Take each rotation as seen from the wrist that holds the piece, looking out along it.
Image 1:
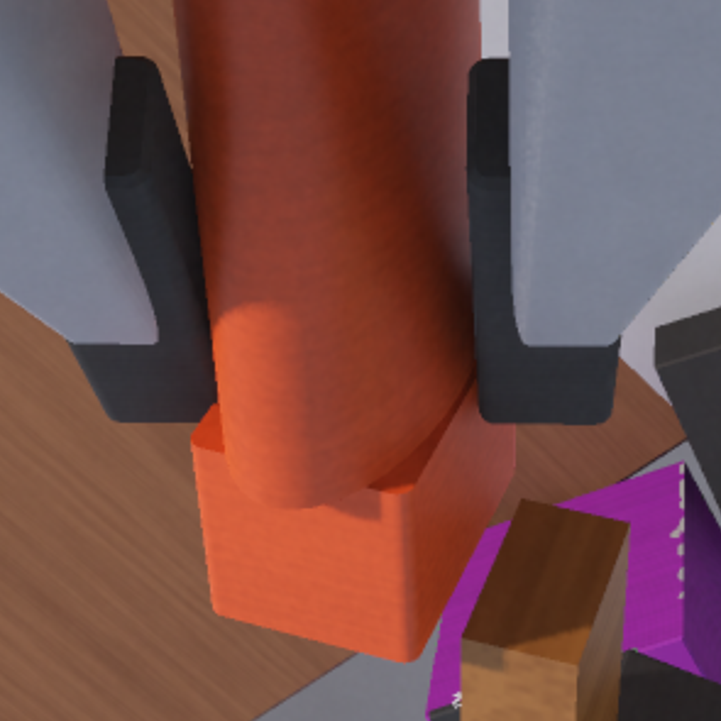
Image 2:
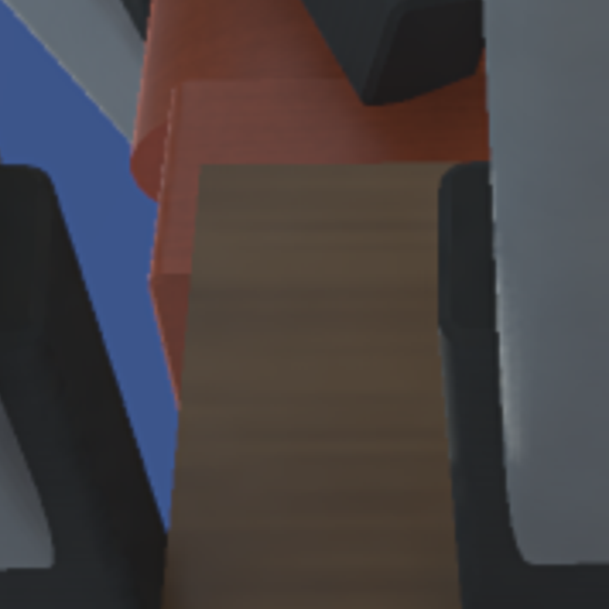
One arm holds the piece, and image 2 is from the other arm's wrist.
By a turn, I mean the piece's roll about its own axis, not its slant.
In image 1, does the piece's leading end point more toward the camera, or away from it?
away

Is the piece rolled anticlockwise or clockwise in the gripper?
clockwise
